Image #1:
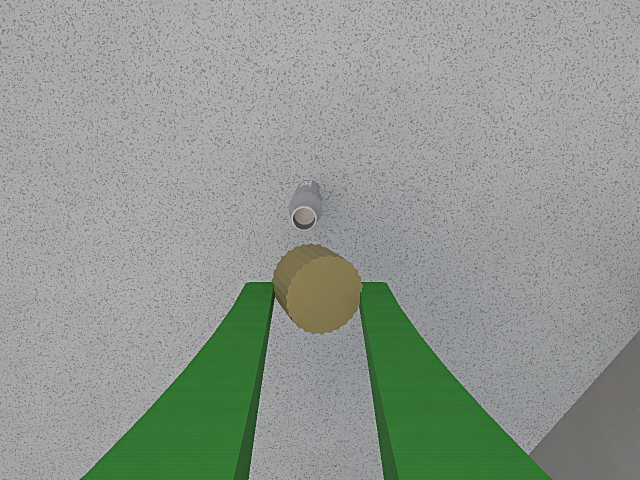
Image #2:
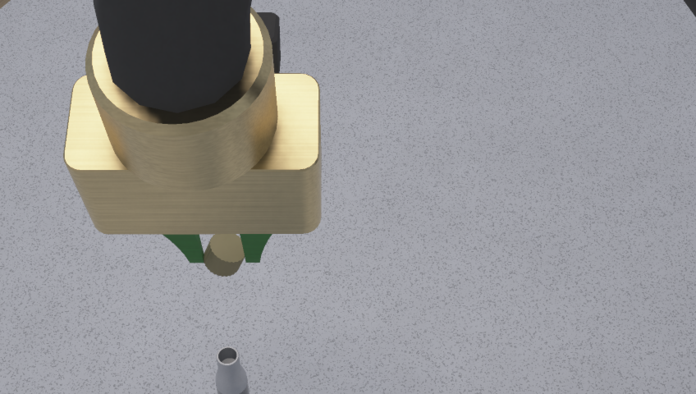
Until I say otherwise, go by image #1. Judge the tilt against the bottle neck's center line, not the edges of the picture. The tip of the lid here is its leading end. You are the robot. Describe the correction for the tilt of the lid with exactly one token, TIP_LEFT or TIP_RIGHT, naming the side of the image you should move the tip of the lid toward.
TIP_RIGHT

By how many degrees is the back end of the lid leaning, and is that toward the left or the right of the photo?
21°, toward the right.

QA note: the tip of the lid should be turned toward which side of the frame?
Right

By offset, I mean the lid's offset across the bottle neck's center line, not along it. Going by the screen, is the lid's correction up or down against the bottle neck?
The correction is down on the screen.

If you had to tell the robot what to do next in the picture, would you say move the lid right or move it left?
I'd say move it left.

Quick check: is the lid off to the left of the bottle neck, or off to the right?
It's off to the right.
